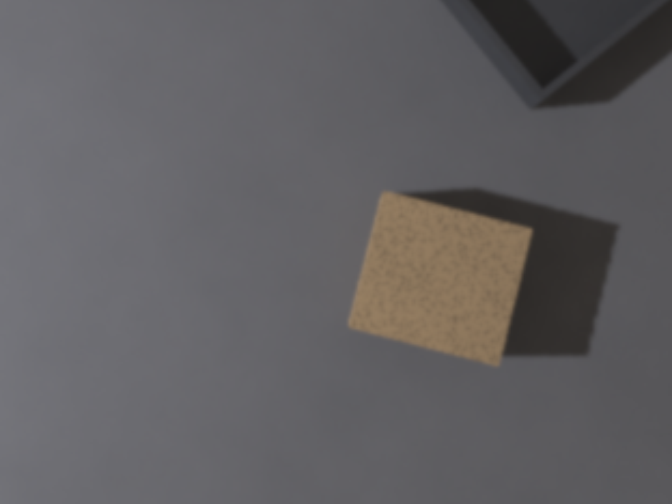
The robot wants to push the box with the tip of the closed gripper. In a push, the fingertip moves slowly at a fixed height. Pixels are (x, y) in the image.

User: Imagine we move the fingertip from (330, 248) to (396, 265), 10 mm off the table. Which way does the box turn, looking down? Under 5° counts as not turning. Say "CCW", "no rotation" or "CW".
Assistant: no rotation
